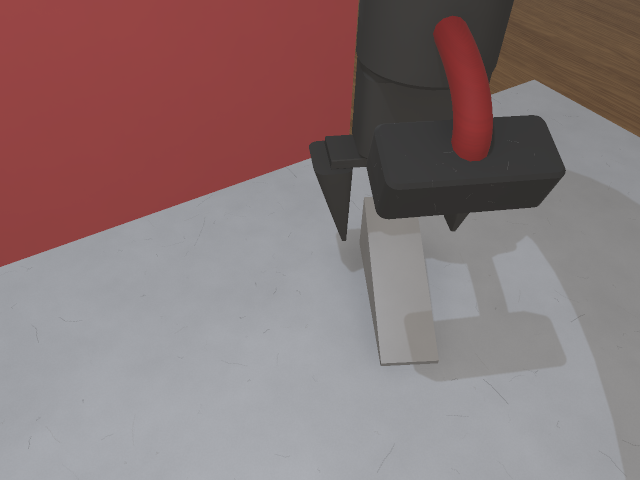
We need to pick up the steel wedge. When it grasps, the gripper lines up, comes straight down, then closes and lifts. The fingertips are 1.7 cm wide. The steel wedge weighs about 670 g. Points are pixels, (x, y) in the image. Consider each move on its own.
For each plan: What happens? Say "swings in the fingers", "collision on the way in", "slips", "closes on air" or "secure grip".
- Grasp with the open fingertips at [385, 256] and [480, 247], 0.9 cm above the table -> collision on the way in
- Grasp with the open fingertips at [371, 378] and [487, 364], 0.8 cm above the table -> closes on air
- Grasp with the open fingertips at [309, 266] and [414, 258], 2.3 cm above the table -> collision on the way in
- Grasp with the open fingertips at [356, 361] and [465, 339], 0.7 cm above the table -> slips
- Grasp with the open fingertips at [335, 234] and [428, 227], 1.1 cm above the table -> secure grip
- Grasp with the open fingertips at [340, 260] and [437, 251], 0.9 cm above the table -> secure grip
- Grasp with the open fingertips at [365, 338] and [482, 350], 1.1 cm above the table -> closes on air
